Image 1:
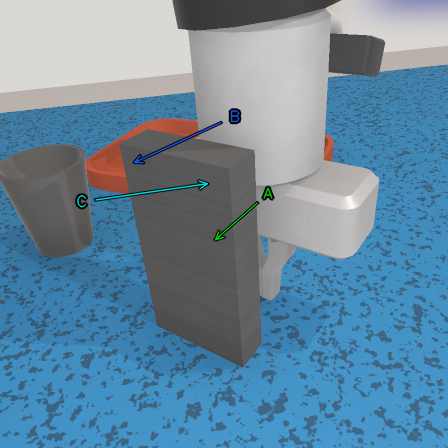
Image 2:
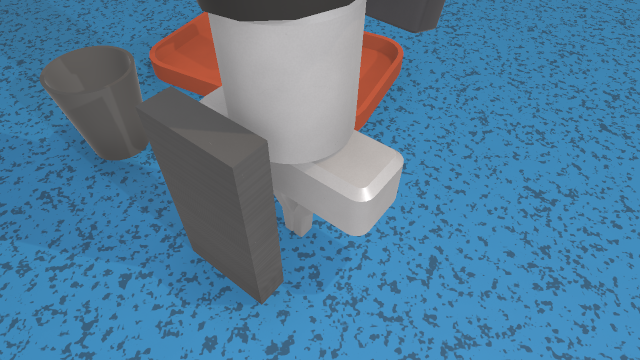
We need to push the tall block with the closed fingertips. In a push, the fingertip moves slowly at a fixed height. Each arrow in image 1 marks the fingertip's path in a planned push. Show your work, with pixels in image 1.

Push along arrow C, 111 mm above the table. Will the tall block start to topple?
Center of mass: (197, 253)
Path: (95, 199) to (207, 183)
The push is 111 mm up, and the edge of the base is 13 mm past the center of mass.
Tipping takes table friction over about 0.1, and most tables have more.
Answer: Yes
